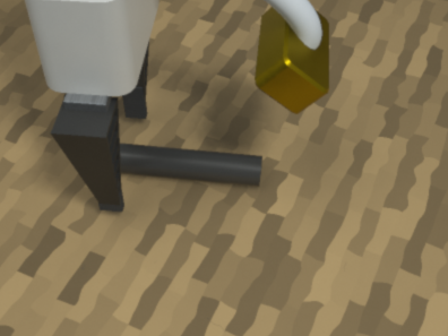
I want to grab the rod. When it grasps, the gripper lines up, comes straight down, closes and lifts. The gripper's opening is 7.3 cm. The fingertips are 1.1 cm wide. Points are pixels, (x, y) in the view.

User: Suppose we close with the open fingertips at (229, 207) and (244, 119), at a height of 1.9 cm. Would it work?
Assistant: No.
